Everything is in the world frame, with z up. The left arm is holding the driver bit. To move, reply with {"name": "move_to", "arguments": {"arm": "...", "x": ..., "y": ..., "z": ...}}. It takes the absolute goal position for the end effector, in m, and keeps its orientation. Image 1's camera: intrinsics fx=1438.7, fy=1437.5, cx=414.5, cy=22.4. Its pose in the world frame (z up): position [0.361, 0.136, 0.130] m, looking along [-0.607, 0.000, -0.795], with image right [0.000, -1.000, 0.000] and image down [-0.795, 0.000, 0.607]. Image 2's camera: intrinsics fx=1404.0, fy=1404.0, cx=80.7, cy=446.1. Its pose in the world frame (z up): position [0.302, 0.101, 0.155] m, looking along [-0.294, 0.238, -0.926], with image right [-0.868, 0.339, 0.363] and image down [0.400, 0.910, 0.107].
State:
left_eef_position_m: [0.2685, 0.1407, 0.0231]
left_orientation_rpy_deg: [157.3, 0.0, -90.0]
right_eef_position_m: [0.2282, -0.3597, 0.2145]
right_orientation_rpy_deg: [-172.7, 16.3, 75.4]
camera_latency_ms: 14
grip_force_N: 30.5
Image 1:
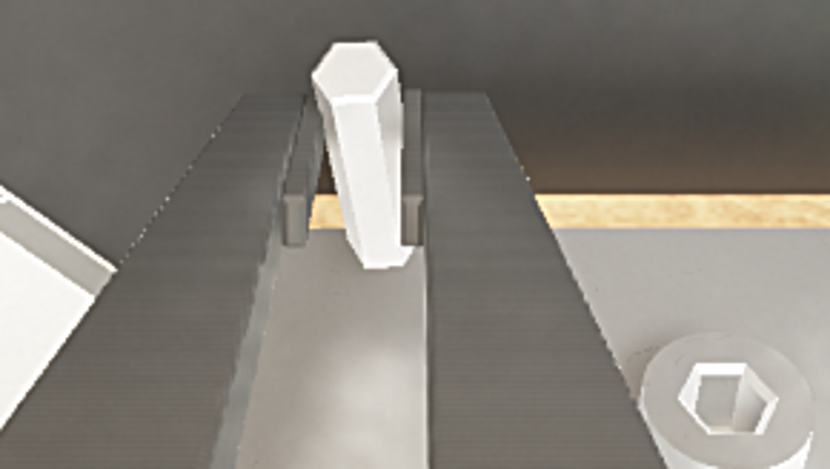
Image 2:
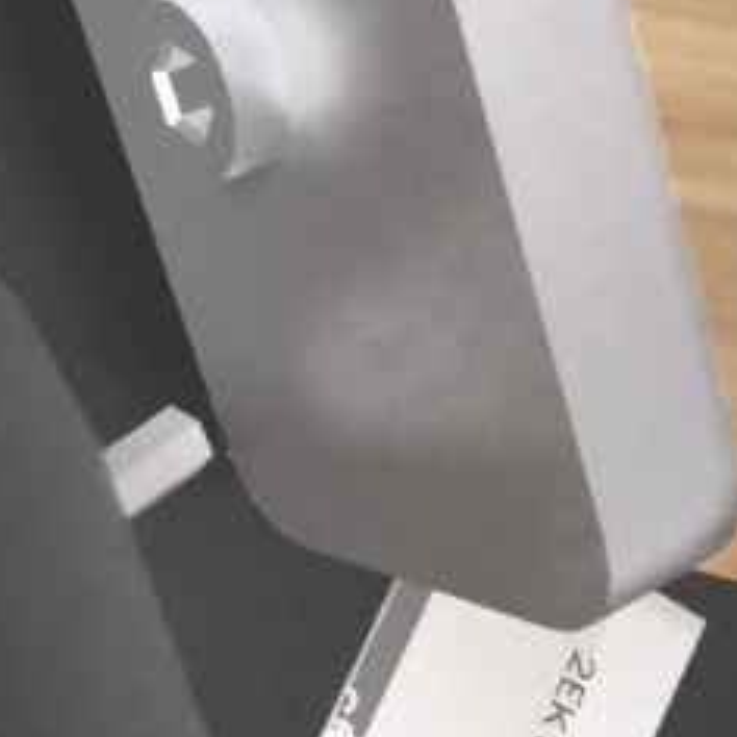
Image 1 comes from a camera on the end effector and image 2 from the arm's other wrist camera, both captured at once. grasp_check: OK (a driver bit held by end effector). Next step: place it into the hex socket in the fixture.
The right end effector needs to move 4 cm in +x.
{"name": "move_to", "arguments": {"arm": "right", "x": 0.2682, "y": -0.3597, "z": 0.2145}}
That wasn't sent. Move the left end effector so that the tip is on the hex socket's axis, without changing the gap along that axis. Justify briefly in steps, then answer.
Now at [0.2685, 0.1407, 0.0231]
Move by [0.0000, -0.0340, 0.0187]
x: 0.2685 + 0.0000 = 0.2685
y: 0.1407 - 0.0340 = 0.1067
z: 0.0231 + 0.0187 = 0.0418
Answer: {"name": "move_to", "arguments": {"arm": "left", "x": 0.2685, "y": 0.1067, "z": 0.0418}}
